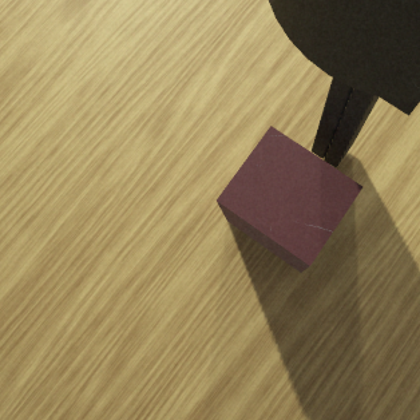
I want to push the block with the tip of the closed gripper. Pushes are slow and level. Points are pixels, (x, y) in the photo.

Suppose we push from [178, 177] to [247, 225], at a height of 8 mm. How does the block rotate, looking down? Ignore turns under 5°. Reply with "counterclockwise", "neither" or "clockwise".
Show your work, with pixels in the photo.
In the photo, it goes mostly right.
The center of mass is at [287, 205]. Projected to the push's height, it's at [286, 212].
The push's line passes below the center of mass.
Pushing right, below the center of mass, turns it counterclockwise.
Answer: counterclockwise
